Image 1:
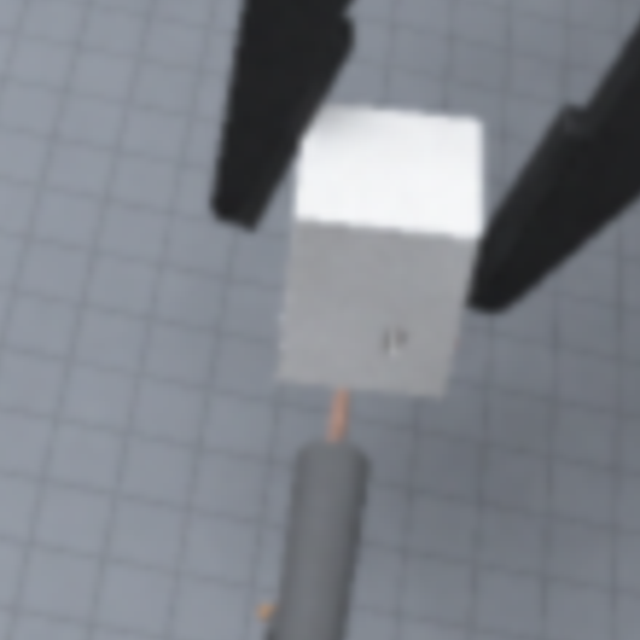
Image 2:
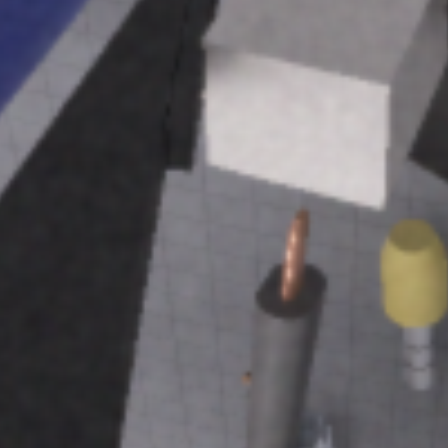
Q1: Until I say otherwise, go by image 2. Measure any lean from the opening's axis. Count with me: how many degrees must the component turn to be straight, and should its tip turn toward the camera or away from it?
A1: 8 degrees, toward the camera.
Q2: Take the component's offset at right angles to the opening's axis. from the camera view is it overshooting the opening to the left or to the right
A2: to the left
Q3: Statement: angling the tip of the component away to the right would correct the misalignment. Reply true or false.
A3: false
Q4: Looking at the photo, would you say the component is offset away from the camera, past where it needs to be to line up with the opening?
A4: No
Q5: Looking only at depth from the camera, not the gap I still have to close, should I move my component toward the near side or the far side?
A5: Toward the far side.
